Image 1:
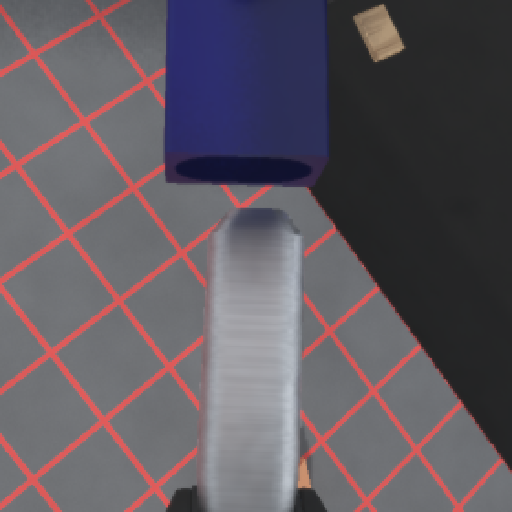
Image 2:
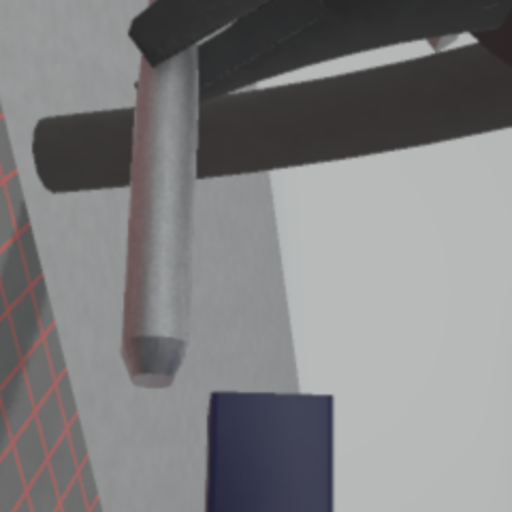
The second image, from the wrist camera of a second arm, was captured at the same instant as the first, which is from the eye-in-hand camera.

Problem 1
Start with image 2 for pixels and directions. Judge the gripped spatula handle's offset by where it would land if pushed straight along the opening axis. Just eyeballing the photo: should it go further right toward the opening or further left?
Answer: It should go further right.
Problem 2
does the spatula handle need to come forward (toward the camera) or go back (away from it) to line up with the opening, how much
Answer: back, 3 mm
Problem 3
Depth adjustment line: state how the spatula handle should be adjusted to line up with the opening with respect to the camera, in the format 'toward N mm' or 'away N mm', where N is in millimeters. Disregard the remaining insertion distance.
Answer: away 3 mm
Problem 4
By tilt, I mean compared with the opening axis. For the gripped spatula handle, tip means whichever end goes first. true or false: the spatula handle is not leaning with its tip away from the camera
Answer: true
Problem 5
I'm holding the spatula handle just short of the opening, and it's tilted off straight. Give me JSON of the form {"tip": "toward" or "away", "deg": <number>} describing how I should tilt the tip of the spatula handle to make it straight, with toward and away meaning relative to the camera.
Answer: {"tip": "away", "deg": 2}
